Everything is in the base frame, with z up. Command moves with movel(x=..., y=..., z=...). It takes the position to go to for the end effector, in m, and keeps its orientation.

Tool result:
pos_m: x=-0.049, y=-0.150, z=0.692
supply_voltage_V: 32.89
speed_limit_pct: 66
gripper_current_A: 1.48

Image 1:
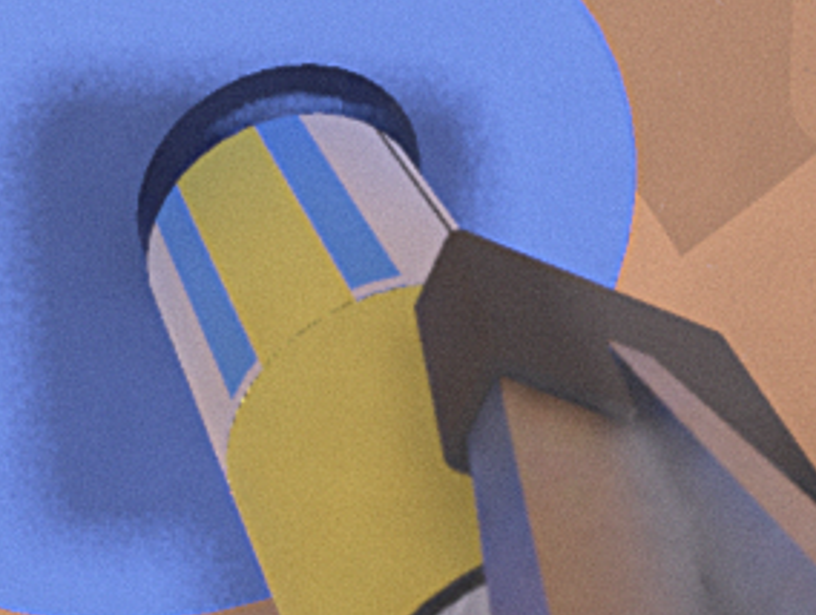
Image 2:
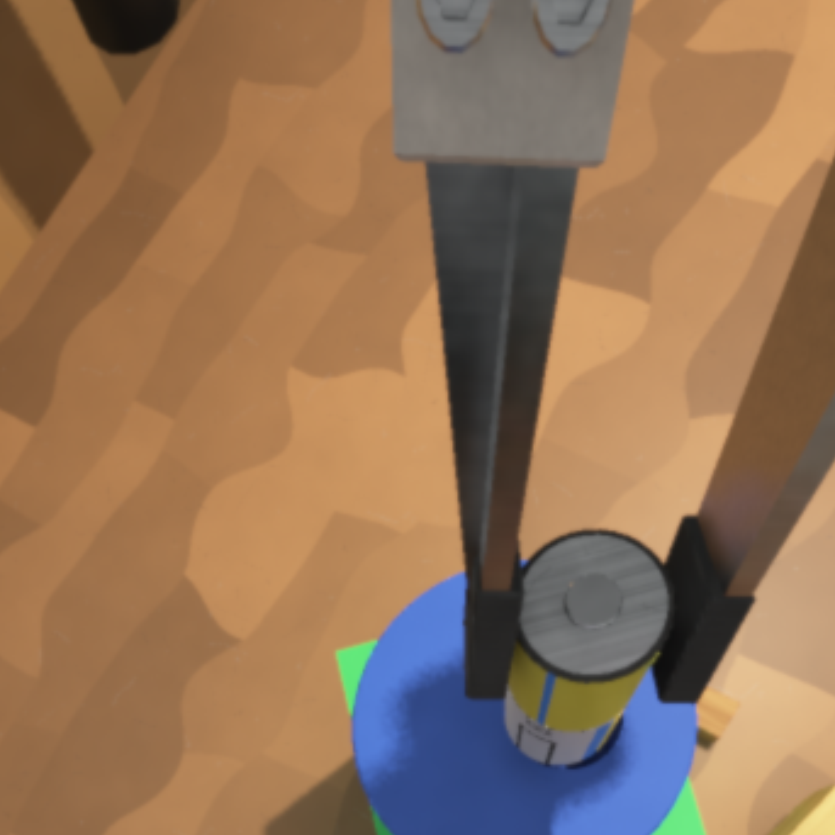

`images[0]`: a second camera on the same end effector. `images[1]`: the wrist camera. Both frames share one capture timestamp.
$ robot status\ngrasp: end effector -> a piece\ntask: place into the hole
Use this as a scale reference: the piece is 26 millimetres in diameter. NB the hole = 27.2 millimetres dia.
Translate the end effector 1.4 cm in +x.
movel(x=-0.035, y=-0.150, z=0.692)
